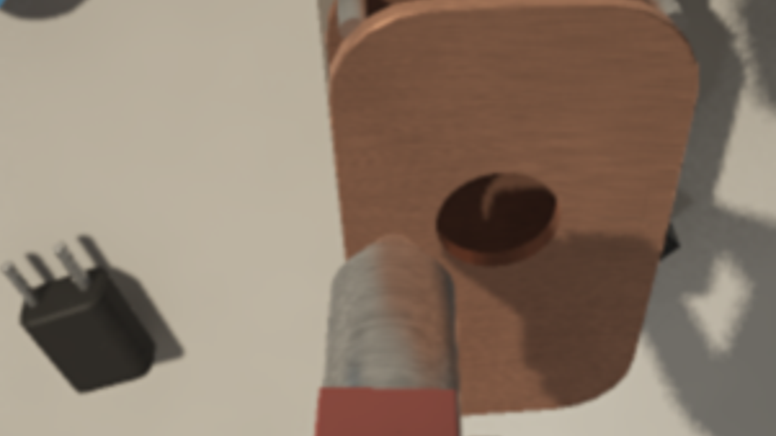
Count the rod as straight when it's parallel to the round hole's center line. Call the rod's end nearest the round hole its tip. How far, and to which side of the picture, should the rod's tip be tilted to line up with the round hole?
4° to the left
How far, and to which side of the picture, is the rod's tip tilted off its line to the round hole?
4° to the right
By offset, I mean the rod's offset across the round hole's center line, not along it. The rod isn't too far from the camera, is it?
No, it isn't.
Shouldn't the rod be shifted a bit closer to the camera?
No
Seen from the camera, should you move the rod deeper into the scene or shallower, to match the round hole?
Deeper
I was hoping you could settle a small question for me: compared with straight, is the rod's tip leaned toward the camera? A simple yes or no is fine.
No
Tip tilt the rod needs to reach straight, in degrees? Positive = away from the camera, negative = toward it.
-5°
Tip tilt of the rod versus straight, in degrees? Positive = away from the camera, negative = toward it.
+5°
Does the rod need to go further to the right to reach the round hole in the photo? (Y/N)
Y
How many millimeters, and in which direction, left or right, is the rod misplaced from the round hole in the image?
20.0 mm, left
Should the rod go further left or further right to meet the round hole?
right
